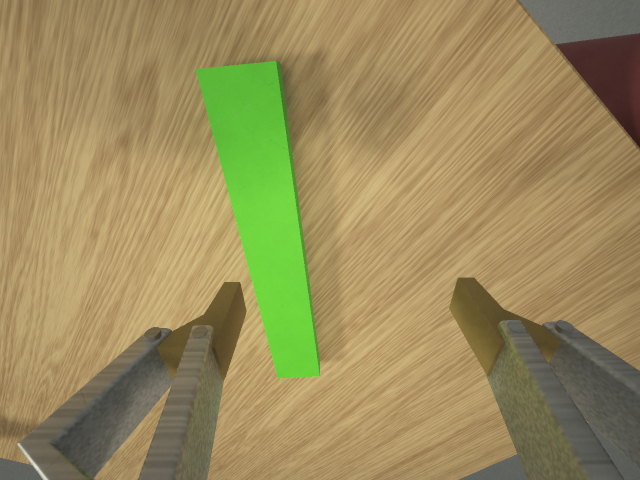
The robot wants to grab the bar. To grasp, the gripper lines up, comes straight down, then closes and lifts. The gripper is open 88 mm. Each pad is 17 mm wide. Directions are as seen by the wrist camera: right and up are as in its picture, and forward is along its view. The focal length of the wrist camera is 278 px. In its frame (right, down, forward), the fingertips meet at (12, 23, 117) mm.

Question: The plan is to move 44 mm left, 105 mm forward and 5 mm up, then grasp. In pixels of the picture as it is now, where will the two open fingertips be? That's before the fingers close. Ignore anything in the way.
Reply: (224, 264) and (334, 261)

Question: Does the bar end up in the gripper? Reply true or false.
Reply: true

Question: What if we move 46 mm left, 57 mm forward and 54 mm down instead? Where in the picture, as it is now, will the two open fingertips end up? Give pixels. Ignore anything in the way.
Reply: (195, 365) and (336, 363)

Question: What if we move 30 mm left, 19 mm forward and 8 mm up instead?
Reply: (194, 273) and (373, 270)

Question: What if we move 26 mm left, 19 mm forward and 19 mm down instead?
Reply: (202, 327) and (381, 324)

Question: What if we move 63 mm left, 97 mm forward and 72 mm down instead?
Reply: (196, 365) and (310, 363)
